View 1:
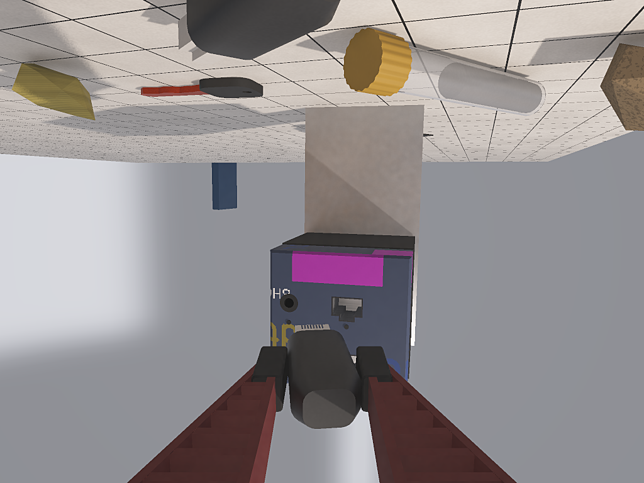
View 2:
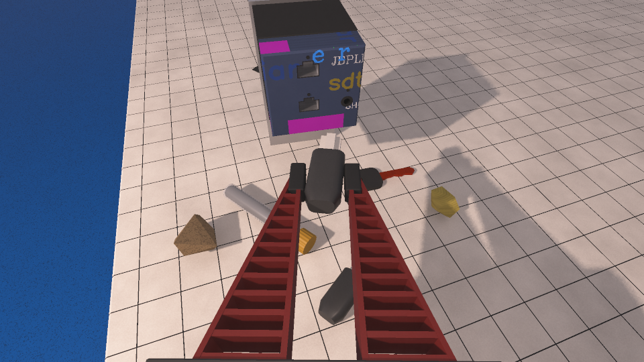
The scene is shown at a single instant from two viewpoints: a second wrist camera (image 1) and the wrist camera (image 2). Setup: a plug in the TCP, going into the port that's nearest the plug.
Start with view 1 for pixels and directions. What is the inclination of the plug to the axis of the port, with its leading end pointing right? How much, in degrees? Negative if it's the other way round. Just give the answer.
-18
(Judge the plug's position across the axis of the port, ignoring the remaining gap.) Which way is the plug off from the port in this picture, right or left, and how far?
Left, 6.8 mm
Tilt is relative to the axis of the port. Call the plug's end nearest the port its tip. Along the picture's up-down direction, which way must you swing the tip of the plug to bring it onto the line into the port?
Downward
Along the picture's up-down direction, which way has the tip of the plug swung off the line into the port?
Upward
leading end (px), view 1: (311, 333)
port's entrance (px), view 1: (346, 307)
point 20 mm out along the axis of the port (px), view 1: (338, 321)
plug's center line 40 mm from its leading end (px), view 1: (324, 389)
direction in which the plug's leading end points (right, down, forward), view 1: [-0.11, -0.16, 0.98]
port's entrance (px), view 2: (309, 105)
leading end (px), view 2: (331, 140)
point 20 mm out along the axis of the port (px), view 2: (314, 125)
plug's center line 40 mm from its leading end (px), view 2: (323, 191)
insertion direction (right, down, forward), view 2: [-0.20, -0.74, 0.64]
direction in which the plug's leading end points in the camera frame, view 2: [0.12, -0.73, 0.67]
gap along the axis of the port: 35.6 mm
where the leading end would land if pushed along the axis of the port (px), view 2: (319, 104)
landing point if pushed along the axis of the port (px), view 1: (331, 306)
